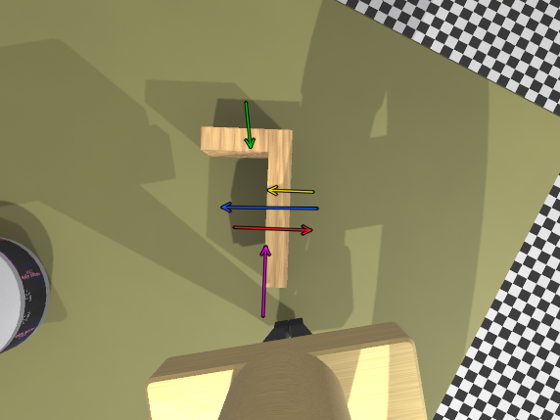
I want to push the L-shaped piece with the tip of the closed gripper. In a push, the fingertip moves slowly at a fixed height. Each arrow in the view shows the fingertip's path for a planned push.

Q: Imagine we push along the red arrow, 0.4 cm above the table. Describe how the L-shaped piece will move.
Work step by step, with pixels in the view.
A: The push goes from (234, 227) to (310, 230).
In the view, it goes mostly right.
The center of mass is at (266, 189).
The push's line passes below the center of mass.
Pushing right, below the center of mass, turns it counterclockwise.
Answer: It slides, and turns counterclockwise by about 40° (seen from above).
